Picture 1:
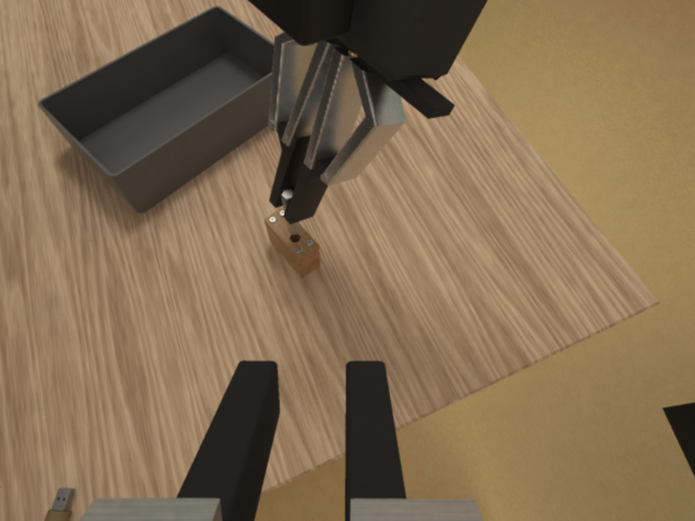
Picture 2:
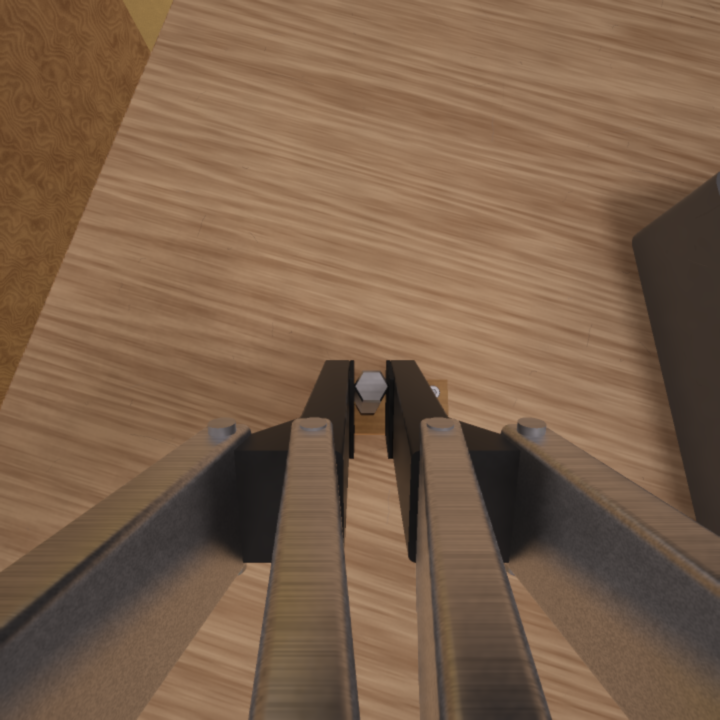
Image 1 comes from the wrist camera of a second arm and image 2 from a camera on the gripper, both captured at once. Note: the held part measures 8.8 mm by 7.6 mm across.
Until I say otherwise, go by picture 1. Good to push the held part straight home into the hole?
Yes. It's lined up and straight, so push it straight in.
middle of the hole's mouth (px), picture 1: (295, 237)
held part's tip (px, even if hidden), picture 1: (293, 230)
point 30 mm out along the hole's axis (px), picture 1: (291, 216)
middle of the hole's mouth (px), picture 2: (367, 404)
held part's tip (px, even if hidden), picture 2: (367, 401)
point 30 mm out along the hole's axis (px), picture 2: (368, 396)
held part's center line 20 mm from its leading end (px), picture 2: (369, 396)
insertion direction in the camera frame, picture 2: [0.00, 0.17, 0.99]
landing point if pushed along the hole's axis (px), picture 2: (367, 404)
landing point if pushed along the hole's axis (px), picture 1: (295, 237)
